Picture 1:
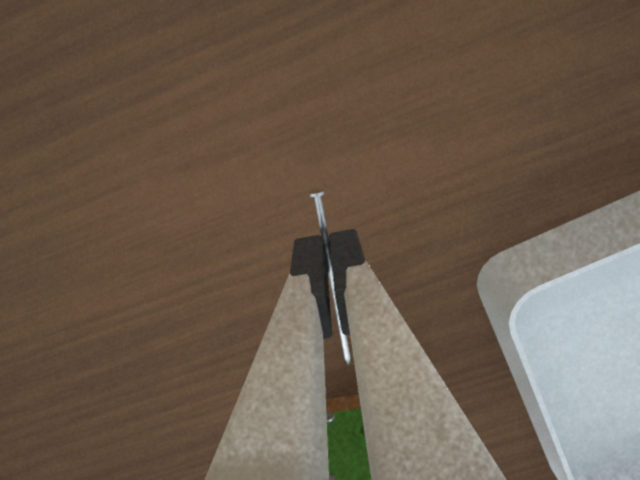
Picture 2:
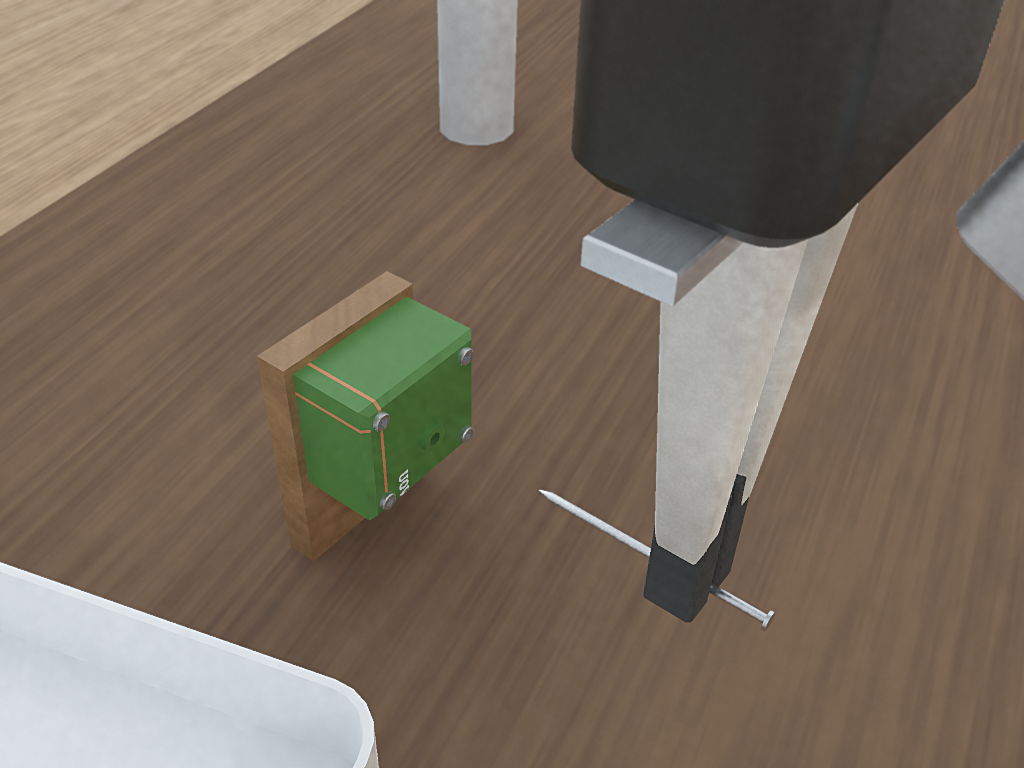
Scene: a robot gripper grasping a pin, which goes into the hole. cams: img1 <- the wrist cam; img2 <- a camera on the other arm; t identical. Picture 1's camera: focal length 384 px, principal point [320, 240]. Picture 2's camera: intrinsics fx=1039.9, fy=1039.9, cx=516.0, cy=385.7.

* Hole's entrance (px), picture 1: [364, 430]
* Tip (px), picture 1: [348, 364]
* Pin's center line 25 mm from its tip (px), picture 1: [338, 310]
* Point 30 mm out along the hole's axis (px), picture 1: [354, 375]
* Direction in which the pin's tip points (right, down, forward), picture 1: [0.17, 0.92, 0.36]
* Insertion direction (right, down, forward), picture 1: [0.17, 0.92, 0.36]
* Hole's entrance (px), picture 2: [435, 438]
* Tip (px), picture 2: [539, 490]
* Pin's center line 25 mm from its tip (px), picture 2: [615, 533]
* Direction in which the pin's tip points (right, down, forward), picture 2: [-0.79, -0.42, 0.44]
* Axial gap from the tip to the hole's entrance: 37 mm
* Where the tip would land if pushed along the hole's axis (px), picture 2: [438, 432]
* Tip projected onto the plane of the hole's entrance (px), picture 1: [361, 433]

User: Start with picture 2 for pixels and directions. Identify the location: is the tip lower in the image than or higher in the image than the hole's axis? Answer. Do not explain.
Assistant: Higher

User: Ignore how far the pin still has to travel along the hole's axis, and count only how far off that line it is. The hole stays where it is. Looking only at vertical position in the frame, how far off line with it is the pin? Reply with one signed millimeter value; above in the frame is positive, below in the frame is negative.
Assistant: +2 mm

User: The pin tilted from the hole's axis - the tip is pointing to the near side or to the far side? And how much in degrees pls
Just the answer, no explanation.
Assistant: 0°
